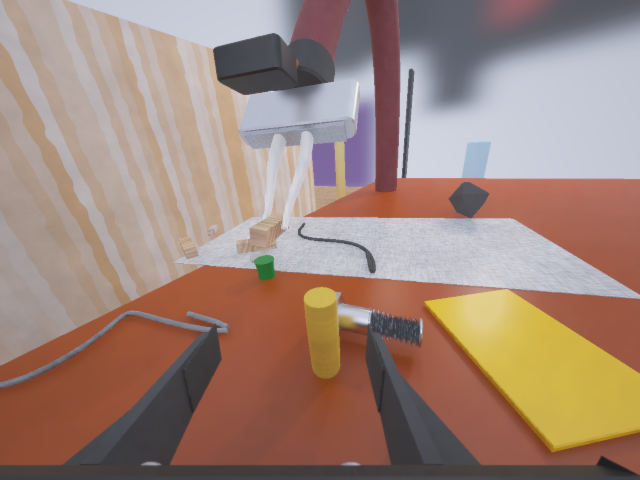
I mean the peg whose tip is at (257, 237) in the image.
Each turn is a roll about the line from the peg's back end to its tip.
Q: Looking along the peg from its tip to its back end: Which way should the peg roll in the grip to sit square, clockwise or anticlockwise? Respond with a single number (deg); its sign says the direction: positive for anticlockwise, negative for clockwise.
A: +10.1
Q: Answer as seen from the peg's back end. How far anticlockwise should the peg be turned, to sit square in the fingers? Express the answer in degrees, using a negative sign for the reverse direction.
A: -10.1
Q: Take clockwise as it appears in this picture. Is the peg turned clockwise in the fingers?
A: yes
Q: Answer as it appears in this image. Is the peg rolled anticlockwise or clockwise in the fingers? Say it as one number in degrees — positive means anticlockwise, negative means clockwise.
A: -10.1
